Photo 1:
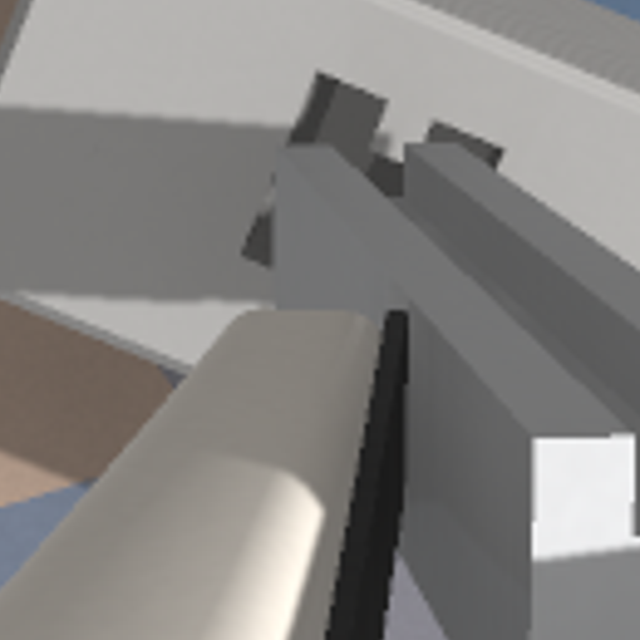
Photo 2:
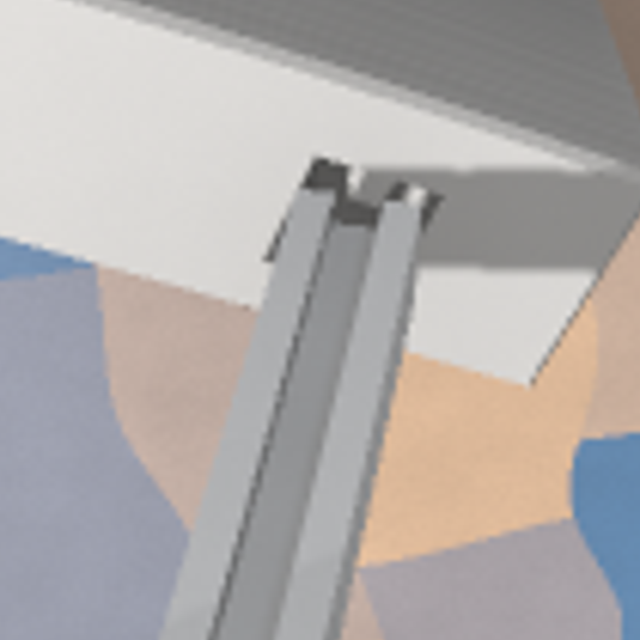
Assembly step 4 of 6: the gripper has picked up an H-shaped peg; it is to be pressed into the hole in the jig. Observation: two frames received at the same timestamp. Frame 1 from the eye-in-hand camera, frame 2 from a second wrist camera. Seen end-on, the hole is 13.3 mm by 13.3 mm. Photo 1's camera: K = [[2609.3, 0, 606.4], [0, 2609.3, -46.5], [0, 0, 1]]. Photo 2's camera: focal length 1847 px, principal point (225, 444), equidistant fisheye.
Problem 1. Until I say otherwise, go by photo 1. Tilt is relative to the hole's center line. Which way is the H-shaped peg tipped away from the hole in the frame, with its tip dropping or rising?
dropping
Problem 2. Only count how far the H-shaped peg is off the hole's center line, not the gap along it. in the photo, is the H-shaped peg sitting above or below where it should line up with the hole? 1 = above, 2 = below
2
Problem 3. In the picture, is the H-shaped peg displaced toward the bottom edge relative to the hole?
Yes
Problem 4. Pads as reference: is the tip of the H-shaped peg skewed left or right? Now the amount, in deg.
Left, 14 degrees
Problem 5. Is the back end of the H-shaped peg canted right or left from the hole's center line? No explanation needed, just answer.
Right
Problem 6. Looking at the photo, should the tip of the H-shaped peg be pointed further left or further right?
It should be pointed further right.
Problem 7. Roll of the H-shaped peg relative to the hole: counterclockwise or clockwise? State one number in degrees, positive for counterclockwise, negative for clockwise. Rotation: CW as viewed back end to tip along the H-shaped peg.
21
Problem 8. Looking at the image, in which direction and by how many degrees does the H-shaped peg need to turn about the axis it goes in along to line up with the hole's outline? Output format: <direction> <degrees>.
clockwise 21
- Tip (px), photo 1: (365, 235)
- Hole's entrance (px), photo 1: (372, 202)
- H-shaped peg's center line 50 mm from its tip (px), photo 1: (523, 410)
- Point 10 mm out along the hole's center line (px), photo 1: (356, 234)
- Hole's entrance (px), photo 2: (352, 228)
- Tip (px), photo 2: (356, 245)
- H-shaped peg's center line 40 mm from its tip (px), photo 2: (273, 566)
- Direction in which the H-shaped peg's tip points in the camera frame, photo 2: [0.21, -0.71, 0.67]
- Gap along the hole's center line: 4.3 mm
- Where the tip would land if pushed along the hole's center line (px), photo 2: (353, 218)
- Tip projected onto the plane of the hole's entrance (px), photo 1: (371, 221)
